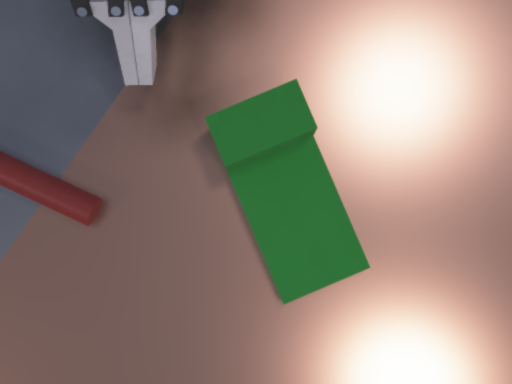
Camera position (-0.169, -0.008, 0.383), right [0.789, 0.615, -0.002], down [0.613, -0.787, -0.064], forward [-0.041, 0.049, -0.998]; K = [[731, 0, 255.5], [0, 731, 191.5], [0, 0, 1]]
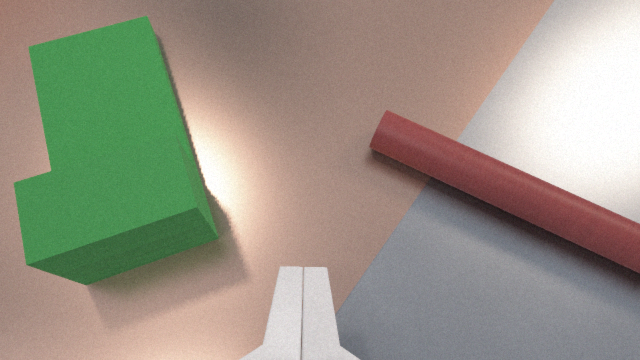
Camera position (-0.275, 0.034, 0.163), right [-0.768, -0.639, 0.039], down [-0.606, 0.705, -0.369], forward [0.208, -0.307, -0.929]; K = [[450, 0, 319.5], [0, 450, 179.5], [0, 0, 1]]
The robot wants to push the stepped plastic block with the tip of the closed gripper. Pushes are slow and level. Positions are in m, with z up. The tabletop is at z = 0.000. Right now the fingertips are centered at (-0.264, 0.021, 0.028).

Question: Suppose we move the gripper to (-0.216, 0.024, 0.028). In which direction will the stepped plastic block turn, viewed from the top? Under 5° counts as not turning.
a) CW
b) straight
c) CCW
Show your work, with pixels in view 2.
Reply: The push goes from (302, 295) to (180, 201).
In view 2, it goes mostly left.
The center of mass is at (120, 162). Projected to the push's height, it's at (102, 143).
The push's line passes through the center of mass.
Pushing left, through the center of mass, slides it with almost no turn.
Answer: b
